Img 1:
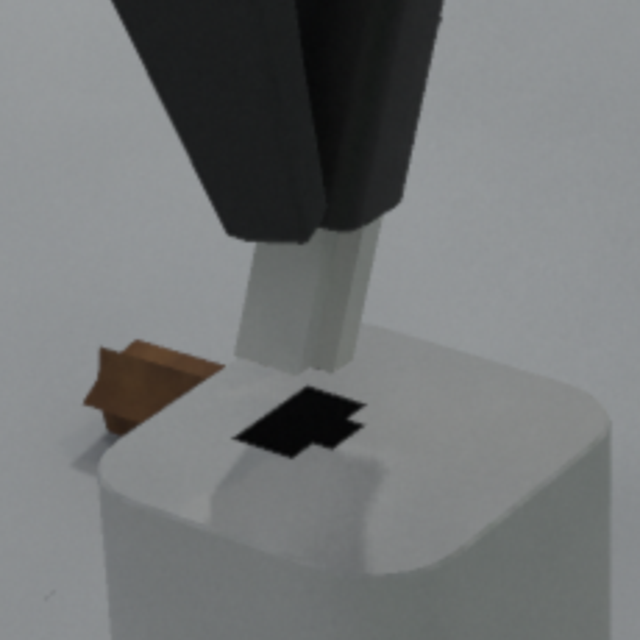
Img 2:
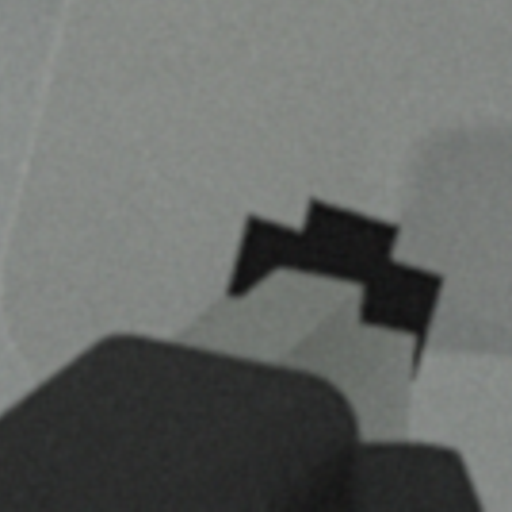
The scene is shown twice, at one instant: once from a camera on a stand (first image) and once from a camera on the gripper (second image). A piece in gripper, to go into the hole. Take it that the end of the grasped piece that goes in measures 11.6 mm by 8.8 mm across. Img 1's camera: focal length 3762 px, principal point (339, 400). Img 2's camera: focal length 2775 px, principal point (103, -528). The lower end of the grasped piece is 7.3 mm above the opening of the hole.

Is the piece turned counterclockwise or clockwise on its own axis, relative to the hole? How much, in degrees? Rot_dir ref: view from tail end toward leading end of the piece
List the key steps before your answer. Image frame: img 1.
Across its leading end, its midline runs from (247, 338) to (331, 365)
Matched to the hole, that would run from (252, 336) to (326, 368)
So it's rolled about 13° counterclockwise
So: 13° counterclockwise
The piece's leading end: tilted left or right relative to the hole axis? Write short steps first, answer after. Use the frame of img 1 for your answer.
Leading end at (289, 352)
30 mm back along its center line: (351, 48)
If it were straight, that would be at (273, 60)
The difference has a component of 78.3 px right
At about 11.01 px/mm, that's 78.3 / 11.01 = 7.1 mm
Its tail end leans asin(7.1 / 30) = 14° that way, so its leading end points left
So: Left
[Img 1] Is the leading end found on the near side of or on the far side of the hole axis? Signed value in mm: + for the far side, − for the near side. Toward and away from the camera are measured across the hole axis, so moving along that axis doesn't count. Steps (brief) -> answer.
Img 1: leading end at (289, 352), hole at (299, 421)
Img 2: leading end at (315, 371), hole at (331, 297)
Let g be the gap along the axis, d the offset away from img 1's camera, and s the offset to the right in img 1
s ≈ -0.6 mm
In img 1 it looks 6.6 mm out along the axis: 0.87 g + 0.49 d = 6.6
In img 2 it looks 0.0 mm across the axis (right is positive): -0.82 d - 0.57 s = 0.0
Solving: g = 7.4 mm, d = 0.4 mm
So: 0.4
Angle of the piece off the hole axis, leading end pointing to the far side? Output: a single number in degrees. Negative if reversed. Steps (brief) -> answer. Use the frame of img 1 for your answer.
If it were straight, the piece would be seen about 61° from end-on
It's seen about 71° from end-on
Its tail end leans 71 - 61 = 10° to the far side, so its leading end points to the near side
So: -10
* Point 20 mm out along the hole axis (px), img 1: (289, 233)
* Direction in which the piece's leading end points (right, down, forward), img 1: [-0.19, 0.92, 0.34]
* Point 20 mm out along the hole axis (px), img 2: (290, 480)
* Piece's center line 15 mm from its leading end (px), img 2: (217, 463)
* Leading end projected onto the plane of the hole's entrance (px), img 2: (329, 308)
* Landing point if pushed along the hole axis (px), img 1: (292, 419)
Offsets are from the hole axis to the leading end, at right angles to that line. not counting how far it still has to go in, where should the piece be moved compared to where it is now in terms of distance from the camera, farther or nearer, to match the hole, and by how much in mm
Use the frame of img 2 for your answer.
nearer, 0.8 mm
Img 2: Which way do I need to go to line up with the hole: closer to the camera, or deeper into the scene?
Closer to the camera.
